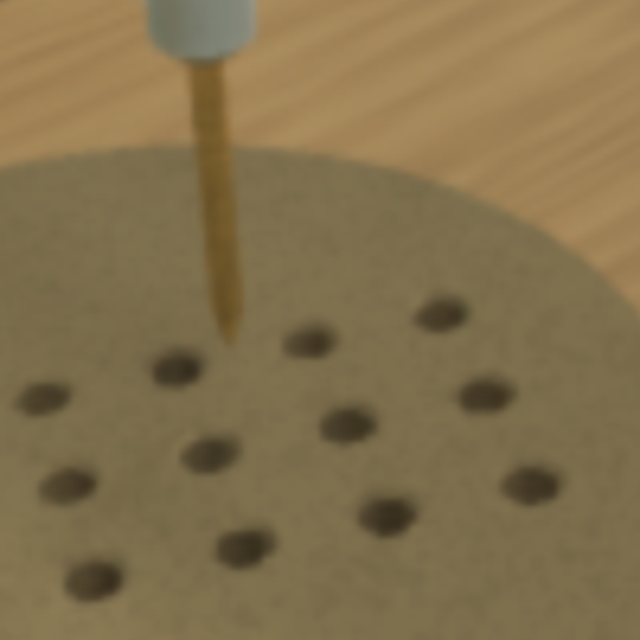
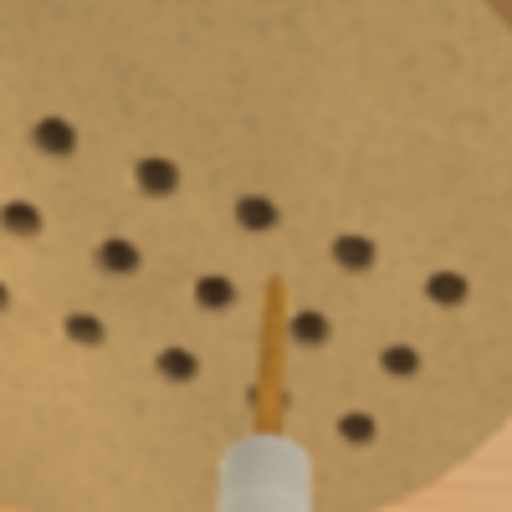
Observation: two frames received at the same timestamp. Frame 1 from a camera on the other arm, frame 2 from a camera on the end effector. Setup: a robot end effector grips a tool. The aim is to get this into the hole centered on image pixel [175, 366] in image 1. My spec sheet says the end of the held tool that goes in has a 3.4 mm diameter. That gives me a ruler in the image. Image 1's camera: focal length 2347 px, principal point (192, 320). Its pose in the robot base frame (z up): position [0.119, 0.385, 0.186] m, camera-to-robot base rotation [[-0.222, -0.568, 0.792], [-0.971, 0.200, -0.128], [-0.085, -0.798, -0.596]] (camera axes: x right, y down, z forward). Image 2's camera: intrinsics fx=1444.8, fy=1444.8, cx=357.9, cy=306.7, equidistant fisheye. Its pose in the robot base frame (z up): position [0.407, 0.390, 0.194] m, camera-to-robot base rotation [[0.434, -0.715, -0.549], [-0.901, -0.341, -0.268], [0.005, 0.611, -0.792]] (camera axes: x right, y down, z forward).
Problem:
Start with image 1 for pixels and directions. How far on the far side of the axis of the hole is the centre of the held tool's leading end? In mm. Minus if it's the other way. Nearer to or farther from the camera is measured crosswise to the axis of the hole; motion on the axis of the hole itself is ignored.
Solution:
-3.2

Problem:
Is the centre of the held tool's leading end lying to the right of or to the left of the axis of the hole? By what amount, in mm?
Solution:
5.7 mm right

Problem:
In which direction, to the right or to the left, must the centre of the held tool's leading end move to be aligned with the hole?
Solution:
Left

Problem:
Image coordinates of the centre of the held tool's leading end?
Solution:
(230, 347)

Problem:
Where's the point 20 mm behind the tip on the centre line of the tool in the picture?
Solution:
(216, 180)

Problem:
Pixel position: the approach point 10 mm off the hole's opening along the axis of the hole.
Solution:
(166, 287)

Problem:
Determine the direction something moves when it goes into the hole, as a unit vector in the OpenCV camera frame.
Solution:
[0.09, 0.80, 0.60]

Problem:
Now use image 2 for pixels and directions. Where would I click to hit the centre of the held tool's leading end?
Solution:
(276, 272)

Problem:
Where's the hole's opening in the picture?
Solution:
(254, 216)

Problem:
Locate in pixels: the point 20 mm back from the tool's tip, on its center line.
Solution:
(271, 372)

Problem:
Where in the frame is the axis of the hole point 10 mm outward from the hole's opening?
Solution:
(250, 261)

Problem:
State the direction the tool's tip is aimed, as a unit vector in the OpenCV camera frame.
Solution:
[-0.01, -0.61, 0.79]

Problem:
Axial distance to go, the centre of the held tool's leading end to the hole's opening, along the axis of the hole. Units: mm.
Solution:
4.1 mm

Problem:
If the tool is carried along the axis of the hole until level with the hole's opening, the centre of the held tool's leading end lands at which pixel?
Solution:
(278, 253)

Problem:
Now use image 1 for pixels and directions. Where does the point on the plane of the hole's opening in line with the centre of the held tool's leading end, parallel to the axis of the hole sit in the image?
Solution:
(233, 379)
